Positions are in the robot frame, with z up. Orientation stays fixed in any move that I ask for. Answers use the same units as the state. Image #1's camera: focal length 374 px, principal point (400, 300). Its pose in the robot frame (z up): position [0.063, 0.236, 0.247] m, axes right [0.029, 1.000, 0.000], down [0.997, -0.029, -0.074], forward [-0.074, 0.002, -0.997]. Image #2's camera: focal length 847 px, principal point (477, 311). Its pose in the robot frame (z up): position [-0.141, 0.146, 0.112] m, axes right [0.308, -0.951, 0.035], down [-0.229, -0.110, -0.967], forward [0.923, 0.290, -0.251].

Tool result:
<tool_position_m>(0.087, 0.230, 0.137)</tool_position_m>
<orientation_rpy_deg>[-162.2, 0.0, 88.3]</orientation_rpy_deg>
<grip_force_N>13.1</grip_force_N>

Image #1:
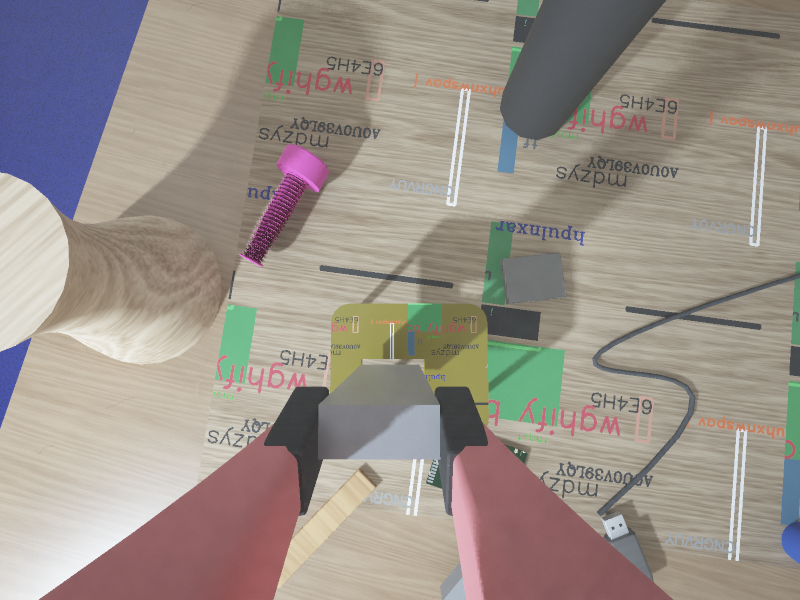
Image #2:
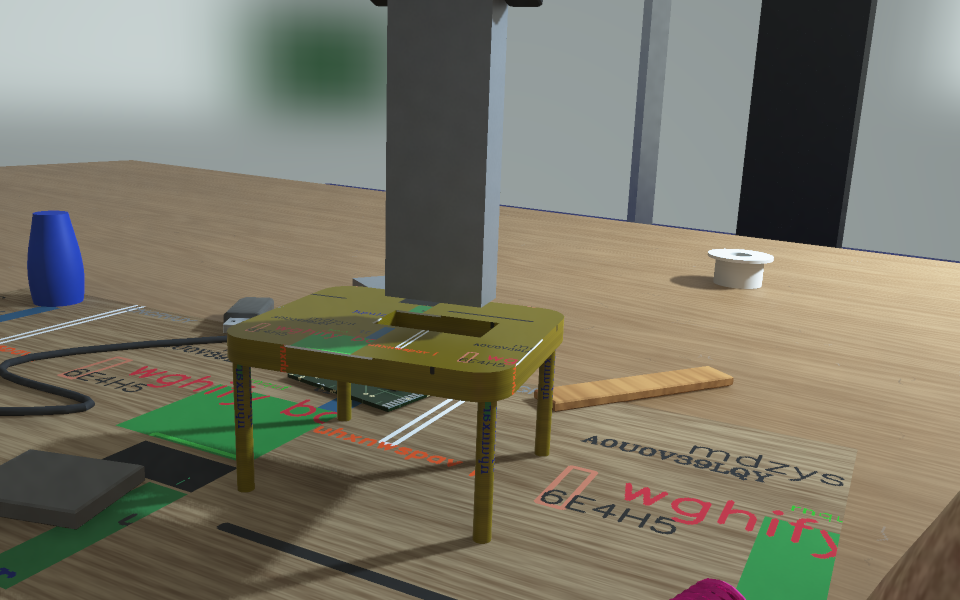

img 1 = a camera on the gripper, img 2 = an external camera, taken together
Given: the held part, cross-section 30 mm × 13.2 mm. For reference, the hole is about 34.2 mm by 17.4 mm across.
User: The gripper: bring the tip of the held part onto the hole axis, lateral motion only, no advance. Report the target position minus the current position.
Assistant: (0.000, 0.001, 0.000)
